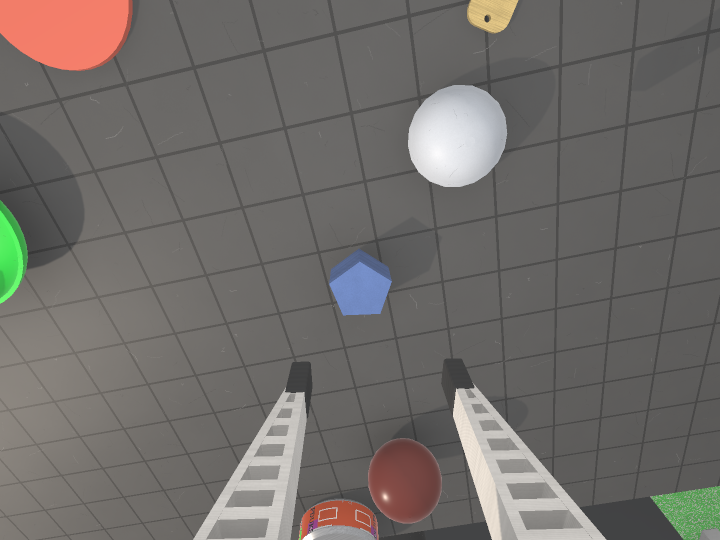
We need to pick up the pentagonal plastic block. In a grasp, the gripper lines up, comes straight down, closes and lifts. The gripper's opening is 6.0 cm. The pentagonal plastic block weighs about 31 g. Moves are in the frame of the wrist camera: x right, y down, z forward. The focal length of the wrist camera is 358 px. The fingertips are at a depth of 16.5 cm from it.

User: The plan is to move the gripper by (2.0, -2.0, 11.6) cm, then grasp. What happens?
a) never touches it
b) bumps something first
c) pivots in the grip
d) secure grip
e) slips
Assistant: b

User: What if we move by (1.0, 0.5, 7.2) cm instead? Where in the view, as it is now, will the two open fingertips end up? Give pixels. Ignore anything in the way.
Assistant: (341, 349) and (431, 348)

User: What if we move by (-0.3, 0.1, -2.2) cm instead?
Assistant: (296, 394) and (446, 390)

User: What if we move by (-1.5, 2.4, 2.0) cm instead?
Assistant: (287, 410) and (403, 407)

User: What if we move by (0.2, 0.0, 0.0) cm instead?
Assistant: (316, 374) and (446, 371)
